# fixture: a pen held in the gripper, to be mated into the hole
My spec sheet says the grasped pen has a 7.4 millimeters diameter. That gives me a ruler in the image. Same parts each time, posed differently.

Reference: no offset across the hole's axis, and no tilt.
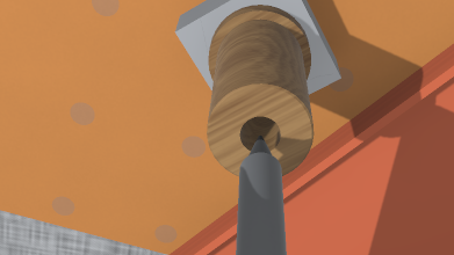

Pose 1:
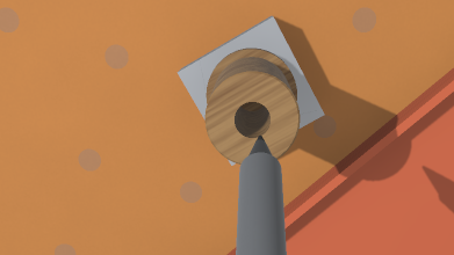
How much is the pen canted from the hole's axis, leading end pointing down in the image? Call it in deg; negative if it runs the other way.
-16
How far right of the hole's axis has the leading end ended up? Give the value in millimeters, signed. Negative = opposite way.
1
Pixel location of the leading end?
[260, 136]
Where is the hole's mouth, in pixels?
[252, 120]
